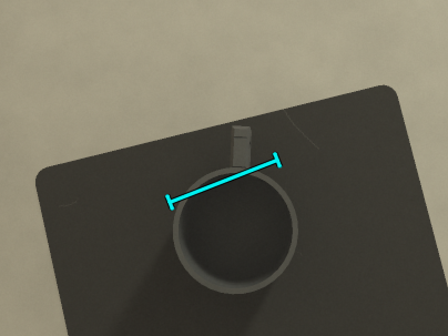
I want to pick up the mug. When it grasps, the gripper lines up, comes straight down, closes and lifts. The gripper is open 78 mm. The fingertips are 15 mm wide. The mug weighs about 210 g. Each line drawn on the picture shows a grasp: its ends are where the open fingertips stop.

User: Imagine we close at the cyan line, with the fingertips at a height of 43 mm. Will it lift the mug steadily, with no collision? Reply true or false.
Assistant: true
